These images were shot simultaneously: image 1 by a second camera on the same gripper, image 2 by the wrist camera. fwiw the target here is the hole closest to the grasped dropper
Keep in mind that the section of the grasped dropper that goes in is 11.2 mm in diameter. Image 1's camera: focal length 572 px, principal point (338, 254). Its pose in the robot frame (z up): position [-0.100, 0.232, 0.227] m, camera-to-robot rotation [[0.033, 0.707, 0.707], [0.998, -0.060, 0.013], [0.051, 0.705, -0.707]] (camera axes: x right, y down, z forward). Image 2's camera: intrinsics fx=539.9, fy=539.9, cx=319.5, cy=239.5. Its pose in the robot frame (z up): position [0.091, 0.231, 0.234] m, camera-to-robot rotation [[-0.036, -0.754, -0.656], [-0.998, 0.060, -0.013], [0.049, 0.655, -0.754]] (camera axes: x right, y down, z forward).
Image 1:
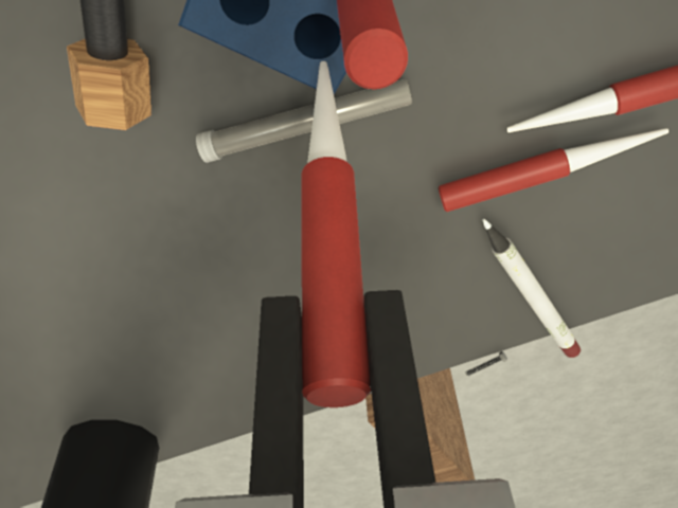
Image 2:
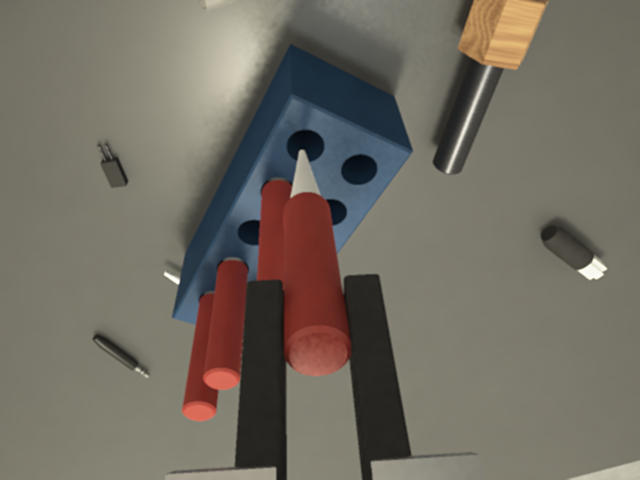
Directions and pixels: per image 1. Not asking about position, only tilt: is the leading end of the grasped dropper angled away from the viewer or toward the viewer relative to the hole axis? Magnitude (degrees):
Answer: 10° toward
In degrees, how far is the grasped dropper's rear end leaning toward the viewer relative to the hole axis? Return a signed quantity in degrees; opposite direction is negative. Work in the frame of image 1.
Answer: -10
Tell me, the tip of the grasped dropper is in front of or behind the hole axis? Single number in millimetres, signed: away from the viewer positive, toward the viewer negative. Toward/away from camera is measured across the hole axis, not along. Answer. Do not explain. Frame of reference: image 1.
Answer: 3.9
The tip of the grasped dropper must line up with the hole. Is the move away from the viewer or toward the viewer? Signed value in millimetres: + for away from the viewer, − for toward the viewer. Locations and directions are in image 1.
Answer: -3.9
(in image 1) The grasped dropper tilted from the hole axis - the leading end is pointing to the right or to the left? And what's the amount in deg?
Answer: 1° right
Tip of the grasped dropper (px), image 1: (323, 64)
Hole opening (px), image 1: (317, 37)
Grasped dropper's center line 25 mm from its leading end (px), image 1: (325, 118)
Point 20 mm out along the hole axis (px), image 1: (319, 66)
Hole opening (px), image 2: (305, 146)
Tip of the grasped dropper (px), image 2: (302, 152)
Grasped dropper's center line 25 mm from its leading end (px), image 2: (304, 181)
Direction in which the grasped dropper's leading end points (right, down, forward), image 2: [-0.06, -0.52, 0.85]
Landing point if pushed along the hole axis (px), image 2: (301, 137)
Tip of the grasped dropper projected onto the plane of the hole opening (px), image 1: (322, 48)
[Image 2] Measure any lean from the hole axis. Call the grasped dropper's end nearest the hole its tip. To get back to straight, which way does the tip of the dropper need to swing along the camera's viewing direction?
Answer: Toward the camera
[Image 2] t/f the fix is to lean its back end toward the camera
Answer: false
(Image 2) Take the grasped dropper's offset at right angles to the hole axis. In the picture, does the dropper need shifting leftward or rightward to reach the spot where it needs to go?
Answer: It needs shifting rightward.
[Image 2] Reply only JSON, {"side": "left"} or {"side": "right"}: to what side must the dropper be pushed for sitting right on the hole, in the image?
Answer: {"side": "right"}
